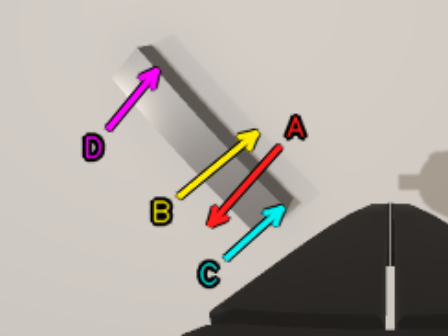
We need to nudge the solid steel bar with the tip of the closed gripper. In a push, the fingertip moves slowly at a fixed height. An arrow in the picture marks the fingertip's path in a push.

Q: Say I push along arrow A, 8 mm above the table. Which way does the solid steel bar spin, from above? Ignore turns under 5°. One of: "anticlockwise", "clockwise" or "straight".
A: clockwise
